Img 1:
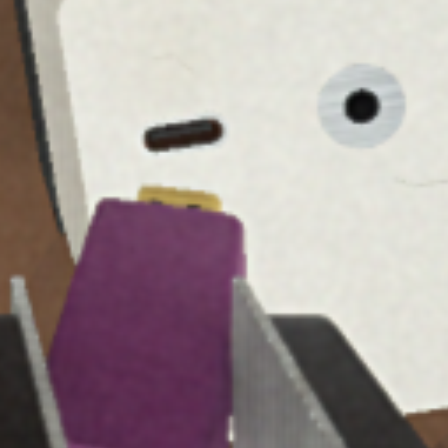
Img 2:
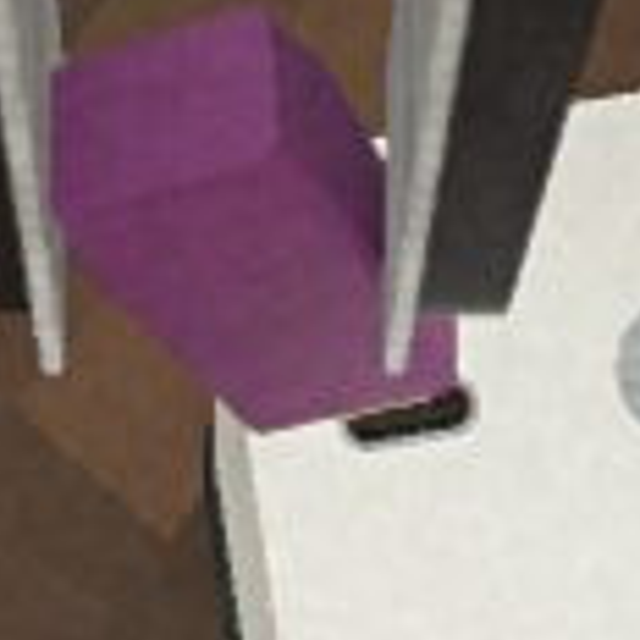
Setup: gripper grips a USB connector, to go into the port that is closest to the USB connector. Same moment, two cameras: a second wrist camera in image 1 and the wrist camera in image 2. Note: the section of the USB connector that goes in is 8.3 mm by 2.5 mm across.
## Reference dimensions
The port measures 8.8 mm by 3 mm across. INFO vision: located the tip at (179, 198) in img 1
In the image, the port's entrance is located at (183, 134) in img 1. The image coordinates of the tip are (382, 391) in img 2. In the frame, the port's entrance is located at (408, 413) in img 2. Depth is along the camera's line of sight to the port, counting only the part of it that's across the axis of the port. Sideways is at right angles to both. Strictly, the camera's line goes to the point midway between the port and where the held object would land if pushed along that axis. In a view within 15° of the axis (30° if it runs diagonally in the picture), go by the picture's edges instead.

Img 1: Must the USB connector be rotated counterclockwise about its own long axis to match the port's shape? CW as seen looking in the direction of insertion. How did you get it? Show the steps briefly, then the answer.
Across its tip, its midline runs from (138, 193) to (222, 203)
Matched to the port, that would run from (138, 196) to (221, 200)
So it's rolled about 5° clockwise
=> Yes

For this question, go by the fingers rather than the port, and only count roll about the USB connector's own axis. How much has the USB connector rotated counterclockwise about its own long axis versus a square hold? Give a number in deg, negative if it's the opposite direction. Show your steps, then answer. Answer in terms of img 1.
Across its tip, its midline runs from (138, 193) to (222, 203)
Square in the fingers, that would run from (138, 189) to (222, 207)
So it's rolled about 5° counterclockwise
=> 5

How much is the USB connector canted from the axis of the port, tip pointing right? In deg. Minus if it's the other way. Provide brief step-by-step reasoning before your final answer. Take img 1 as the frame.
Tip at (179, 198)
30 mm back along its center line: (133, 415)
If it were straight, that would be at (280, 413)
The difference has a component of 134.5 px left
At about 12.91 px/mm, that's 134.5 / 12.91 = 10.4 mm
Its rear end leans asin(10.4 / 30) = 20° that way, so its tip points right
=> 20
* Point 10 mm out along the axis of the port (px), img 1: (209, 185)
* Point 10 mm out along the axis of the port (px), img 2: (423, 347)
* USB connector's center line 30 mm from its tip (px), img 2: (215, 187)
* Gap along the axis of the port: 8.7 mm
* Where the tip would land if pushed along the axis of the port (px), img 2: (371, 445)
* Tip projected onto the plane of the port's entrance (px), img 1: (158, 154)

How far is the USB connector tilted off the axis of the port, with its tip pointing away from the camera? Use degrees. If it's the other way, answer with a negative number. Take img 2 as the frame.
8

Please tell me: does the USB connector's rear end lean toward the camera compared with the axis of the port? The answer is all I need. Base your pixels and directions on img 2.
Yes
